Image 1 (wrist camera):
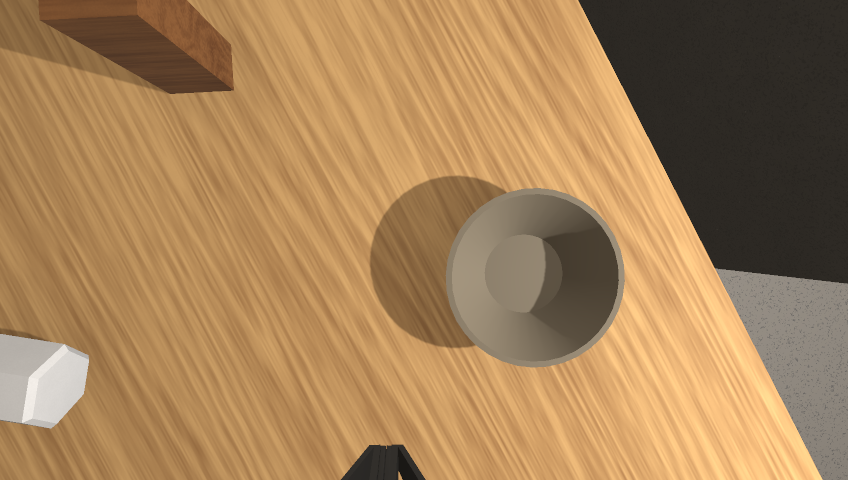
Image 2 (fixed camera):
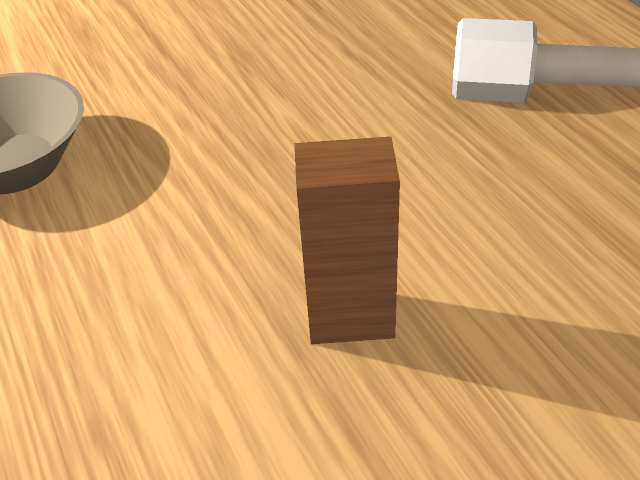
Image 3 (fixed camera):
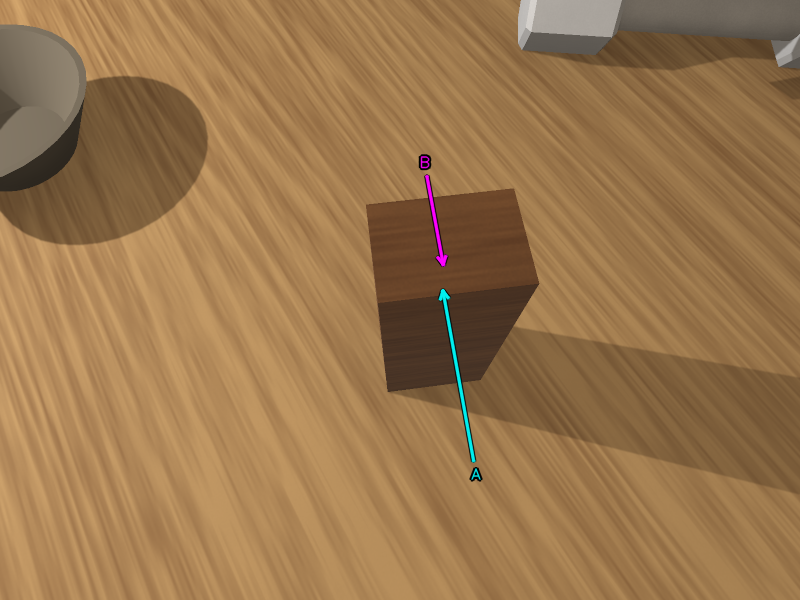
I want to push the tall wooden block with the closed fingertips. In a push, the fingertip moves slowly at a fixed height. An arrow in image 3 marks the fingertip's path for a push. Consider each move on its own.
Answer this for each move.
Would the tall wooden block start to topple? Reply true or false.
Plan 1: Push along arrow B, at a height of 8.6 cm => true
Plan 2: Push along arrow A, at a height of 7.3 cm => true
